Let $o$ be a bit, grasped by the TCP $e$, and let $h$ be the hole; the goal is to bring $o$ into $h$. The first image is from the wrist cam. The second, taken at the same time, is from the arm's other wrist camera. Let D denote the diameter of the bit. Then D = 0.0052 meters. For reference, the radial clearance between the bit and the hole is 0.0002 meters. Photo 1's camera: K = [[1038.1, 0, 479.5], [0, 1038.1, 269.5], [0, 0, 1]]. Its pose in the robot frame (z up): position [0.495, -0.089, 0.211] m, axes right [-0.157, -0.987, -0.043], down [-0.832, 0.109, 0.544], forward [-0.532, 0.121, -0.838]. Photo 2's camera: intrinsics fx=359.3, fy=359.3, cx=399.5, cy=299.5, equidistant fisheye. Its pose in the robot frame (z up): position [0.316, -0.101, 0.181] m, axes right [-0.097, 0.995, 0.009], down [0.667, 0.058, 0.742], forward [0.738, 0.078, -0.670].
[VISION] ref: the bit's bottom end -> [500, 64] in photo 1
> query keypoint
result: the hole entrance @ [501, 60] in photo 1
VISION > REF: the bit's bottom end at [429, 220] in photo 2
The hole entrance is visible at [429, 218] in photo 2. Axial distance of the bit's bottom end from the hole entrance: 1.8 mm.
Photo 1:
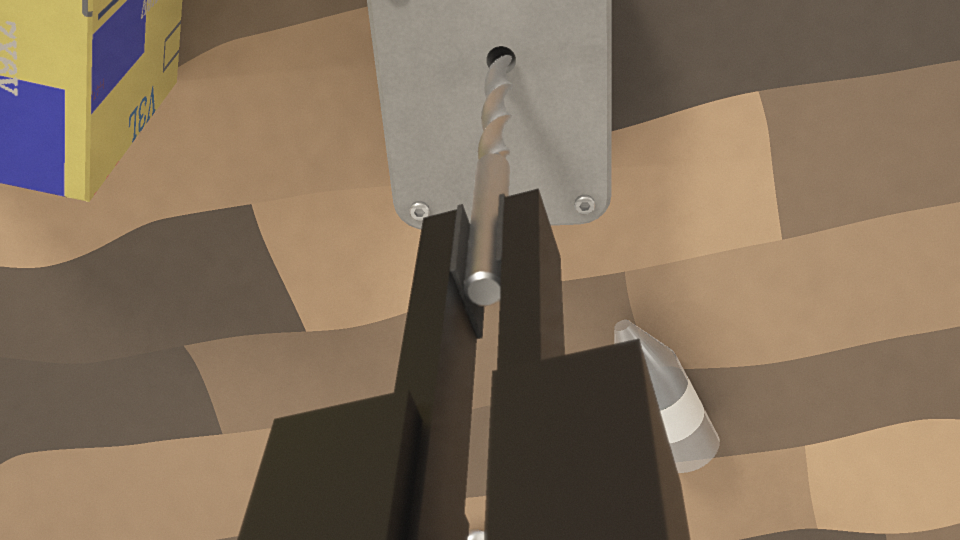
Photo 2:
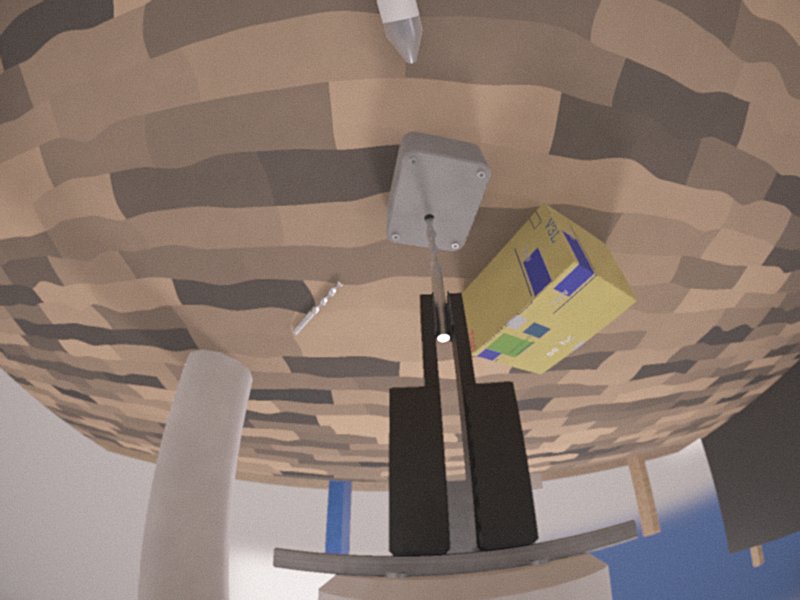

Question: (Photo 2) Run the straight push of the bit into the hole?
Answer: Yes. It's lined up and straight, so slide it straight in.
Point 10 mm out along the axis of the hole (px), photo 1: [499, 81]
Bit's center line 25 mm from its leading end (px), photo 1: [496, 121]
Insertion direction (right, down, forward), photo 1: [0.04, -0.54, 0.84]
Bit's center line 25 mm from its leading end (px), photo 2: [433, 250]
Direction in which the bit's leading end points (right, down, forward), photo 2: [-0.01, -0.74, 0.67]
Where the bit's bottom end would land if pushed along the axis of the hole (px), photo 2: [429, 218]
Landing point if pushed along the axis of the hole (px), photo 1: [500, 60]
